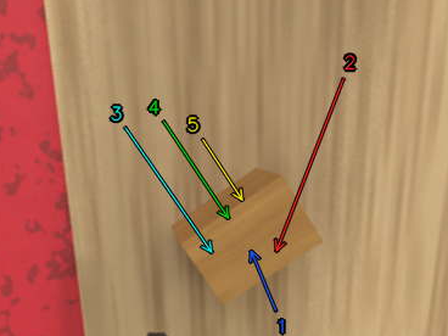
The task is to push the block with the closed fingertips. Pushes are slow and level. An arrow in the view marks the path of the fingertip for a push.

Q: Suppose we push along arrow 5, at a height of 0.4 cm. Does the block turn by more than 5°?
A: Yes.
